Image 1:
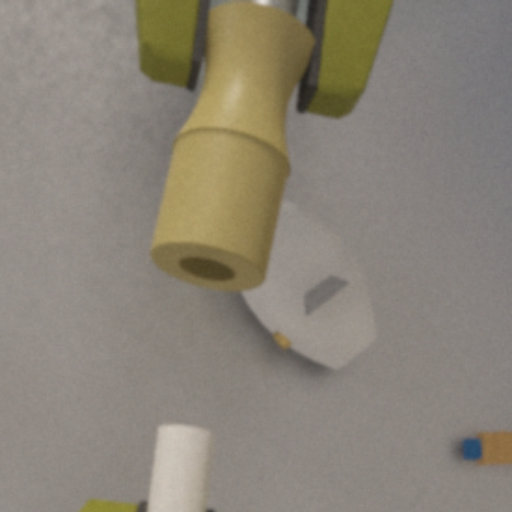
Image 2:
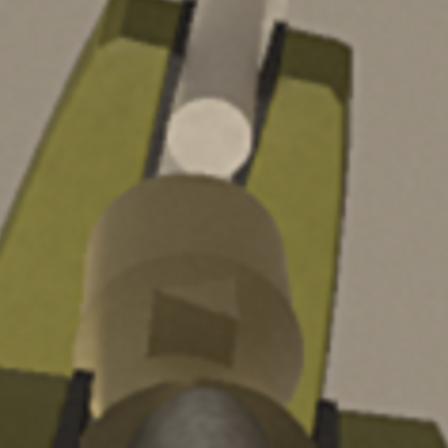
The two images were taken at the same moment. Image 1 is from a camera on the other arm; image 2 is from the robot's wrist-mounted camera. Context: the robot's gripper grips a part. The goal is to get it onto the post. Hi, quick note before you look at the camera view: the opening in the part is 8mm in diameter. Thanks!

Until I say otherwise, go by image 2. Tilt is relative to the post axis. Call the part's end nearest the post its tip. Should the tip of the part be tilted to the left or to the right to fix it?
The tip should be tilted to the right.

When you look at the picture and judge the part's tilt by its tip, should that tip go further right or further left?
The tip should go further right.

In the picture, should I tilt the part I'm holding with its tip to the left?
No

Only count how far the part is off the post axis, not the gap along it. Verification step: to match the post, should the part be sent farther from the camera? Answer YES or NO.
NO

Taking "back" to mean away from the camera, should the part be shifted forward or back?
forward
